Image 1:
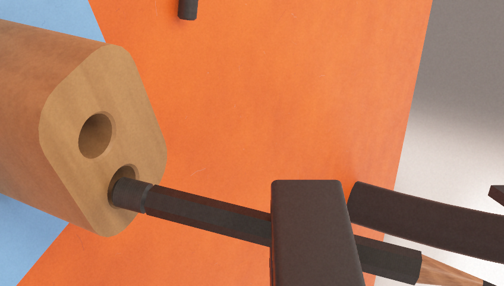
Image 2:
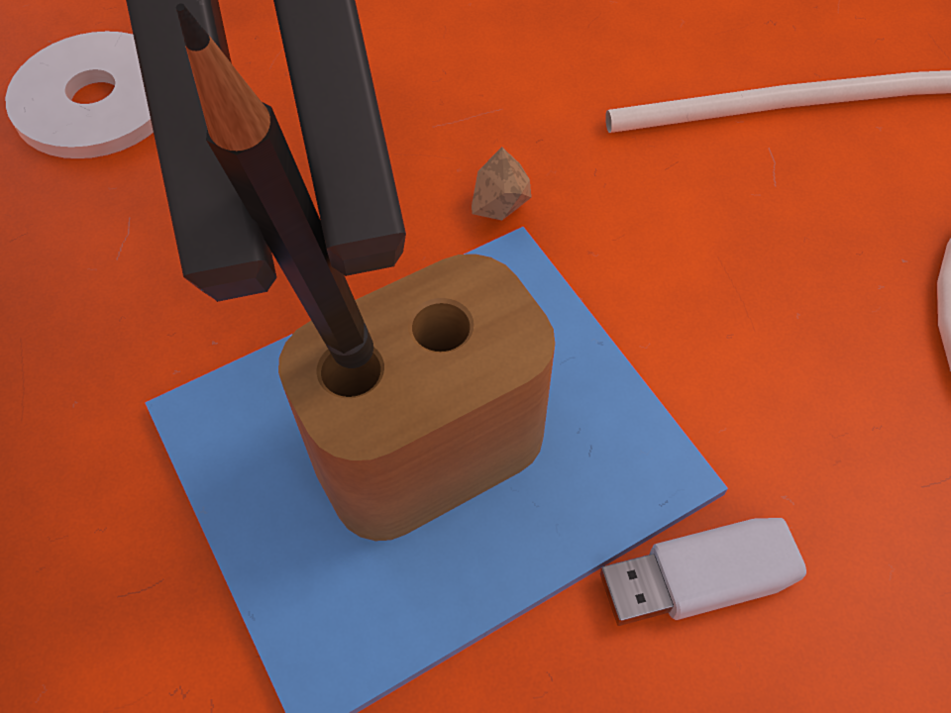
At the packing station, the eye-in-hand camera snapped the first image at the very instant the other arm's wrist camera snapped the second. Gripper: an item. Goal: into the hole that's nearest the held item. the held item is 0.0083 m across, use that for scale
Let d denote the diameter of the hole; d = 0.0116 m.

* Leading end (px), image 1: [116, 190]
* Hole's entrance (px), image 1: [124, 186]
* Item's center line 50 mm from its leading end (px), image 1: [298, 237]
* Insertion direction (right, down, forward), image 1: [-0.88, -0.25, 0.40]
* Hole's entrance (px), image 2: [350, 368]
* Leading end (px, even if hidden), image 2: [353, 349]
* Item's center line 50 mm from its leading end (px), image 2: [296, 237]
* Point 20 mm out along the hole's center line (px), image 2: [336, 310]
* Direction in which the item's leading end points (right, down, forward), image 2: [0.03, 0.31, 0.95]
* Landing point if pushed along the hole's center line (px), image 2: [353, 352]
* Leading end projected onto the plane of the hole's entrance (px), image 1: [114, 189]
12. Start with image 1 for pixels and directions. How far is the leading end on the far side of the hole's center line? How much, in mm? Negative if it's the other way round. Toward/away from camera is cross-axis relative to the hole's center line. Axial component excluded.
-3
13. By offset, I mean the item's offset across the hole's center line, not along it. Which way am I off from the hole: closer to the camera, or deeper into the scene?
Closer to the camera.
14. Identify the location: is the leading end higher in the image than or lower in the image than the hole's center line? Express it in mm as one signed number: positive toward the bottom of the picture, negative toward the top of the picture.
2
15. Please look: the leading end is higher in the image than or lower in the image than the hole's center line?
Lower
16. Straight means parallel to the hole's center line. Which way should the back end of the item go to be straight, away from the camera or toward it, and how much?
Toward the camera, 12 degrees.
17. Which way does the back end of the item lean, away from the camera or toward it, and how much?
Away from the camera, 12 degrees.
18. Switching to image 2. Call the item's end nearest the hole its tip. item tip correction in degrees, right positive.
-5
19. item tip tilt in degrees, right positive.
5
